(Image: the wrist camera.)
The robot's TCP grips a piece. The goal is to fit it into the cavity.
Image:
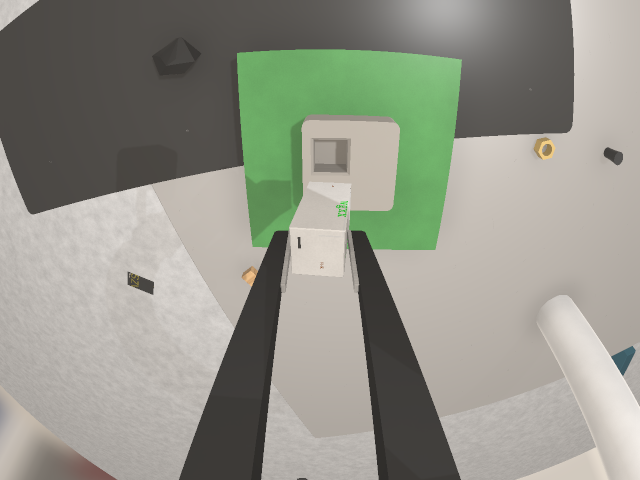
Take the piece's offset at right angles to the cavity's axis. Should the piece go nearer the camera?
Yes
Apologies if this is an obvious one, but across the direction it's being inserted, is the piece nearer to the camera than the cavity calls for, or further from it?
further
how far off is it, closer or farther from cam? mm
farther, 4.1 mm
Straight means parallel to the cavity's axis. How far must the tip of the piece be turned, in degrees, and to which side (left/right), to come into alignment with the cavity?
5 degrees, left
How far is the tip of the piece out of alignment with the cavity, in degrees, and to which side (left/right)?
5 degrees, right
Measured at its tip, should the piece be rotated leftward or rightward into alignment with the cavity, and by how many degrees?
Leftward, 5°
